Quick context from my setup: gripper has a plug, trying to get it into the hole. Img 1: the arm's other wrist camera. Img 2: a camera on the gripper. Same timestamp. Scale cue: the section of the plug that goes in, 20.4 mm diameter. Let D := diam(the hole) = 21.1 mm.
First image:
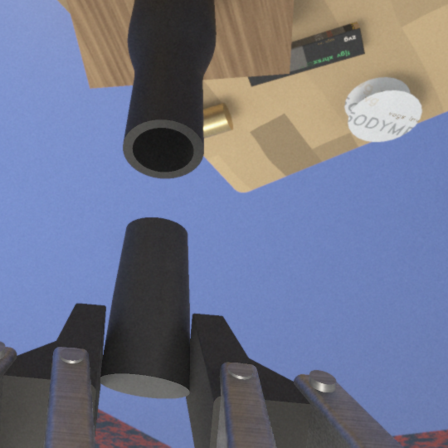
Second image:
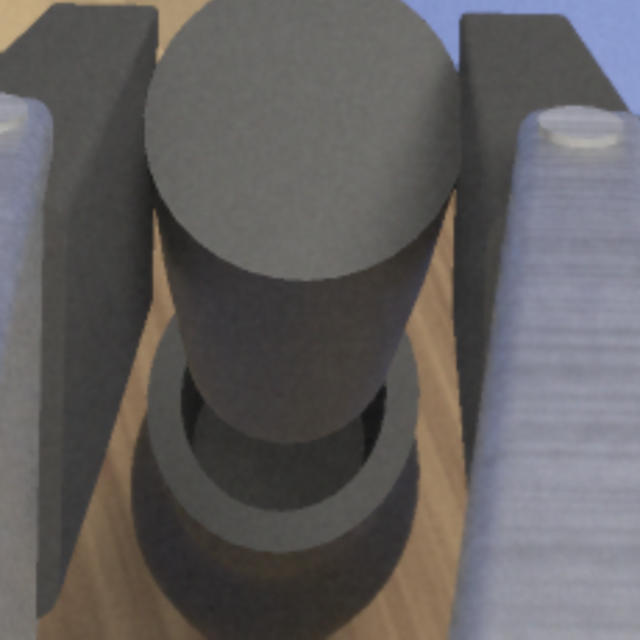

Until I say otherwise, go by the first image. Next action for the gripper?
Swing the plug's back end 9° toward the viewer, pivoting on its tip. Then guide it straight in.
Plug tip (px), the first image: (156, 233)
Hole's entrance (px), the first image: (162, 150)
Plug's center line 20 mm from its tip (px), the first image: (150, 300)
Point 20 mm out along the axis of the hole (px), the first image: (159, 194)
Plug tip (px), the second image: (290, 327)
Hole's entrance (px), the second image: (284, 393)
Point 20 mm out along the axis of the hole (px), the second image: (287, 359)
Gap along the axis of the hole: 35 mm
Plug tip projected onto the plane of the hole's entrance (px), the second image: (284, 390)
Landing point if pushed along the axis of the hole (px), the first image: (162, 151)
